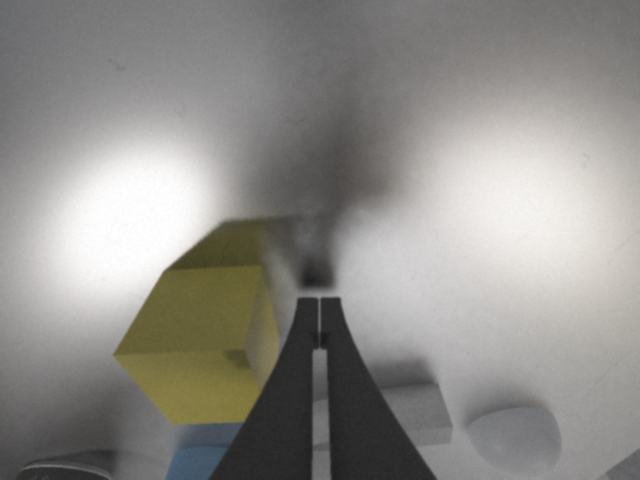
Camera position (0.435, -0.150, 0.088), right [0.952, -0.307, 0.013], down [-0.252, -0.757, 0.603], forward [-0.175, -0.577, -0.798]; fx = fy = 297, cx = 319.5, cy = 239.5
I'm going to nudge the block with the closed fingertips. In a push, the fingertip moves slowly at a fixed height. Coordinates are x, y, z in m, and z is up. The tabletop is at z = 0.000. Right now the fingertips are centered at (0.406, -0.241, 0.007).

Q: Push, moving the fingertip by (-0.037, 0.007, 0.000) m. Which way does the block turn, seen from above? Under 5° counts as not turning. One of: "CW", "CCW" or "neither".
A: CCW

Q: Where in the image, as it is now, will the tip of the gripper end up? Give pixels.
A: (230, 313)

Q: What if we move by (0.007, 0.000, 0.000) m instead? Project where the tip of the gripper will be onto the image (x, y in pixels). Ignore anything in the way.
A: (336, 302)

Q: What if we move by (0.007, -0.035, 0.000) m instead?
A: (355, 349)

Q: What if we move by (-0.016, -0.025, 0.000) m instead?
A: (303, 346)

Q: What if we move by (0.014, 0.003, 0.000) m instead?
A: (351, 294)
